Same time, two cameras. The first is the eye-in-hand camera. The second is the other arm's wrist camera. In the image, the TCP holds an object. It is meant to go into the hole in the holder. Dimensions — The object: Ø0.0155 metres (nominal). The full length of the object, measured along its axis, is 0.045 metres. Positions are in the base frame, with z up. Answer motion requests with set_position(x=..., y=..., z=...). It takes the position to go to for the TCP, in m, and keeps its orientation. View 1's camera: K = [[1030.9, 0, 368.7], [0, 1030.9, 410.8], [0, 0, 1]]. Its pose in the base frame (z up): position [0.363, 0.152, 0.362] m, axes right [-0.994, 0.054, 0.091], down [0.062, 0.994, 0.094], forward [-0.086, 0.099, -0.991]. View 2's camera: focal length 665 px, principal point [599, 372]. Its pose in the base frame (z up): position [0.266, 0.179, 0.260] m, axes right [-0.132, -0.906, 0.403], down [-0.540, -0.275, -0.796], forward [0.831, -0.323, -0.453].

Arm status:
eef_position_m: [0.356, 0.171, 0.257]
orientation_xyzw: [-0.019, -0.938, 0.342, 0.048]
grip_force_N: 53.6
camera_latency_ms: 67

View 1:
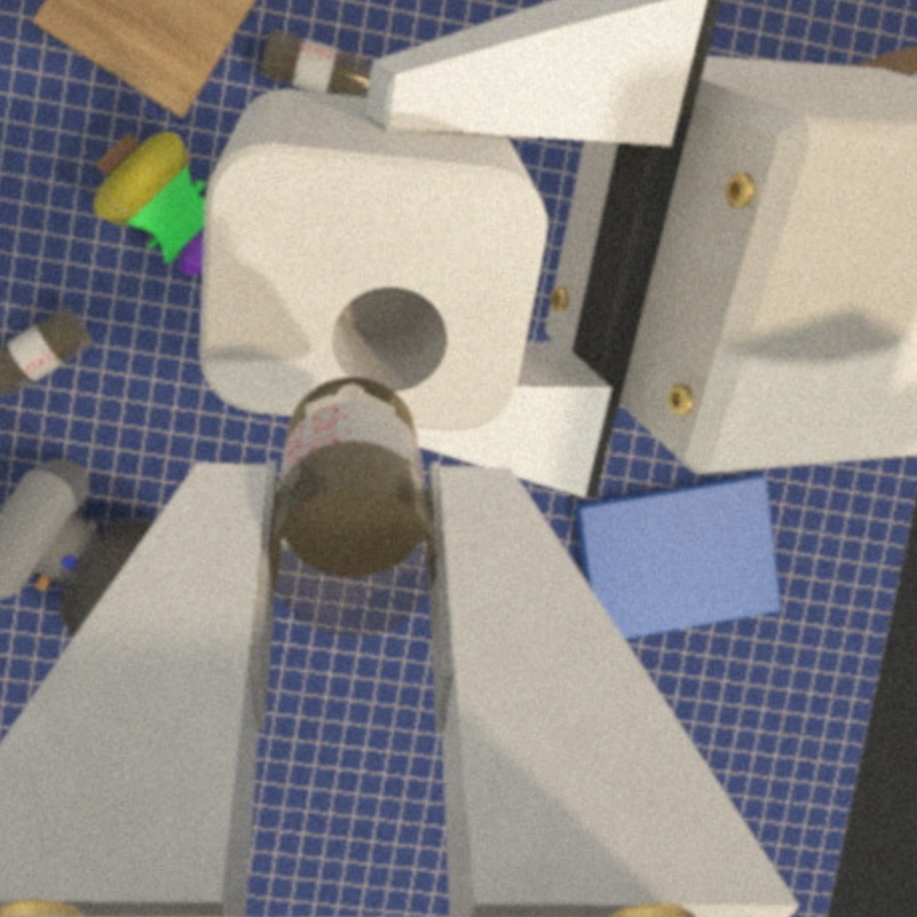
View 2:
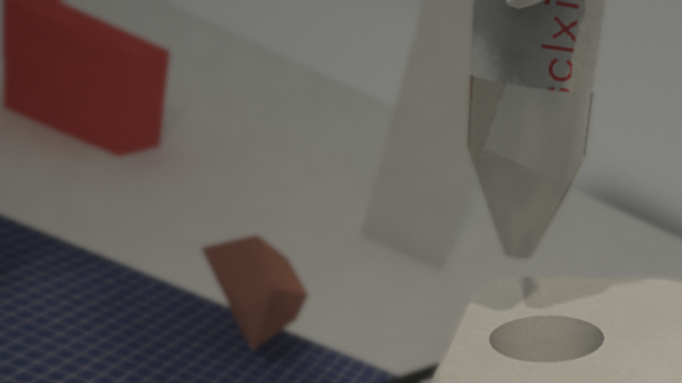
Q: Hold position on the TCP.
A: set_position(x=0.356, y=0.171, z=0.257)

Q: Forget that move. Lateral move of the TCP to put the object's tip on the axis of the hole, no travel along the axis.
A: set_position(x=0.351, y=0.168, z=0.259)
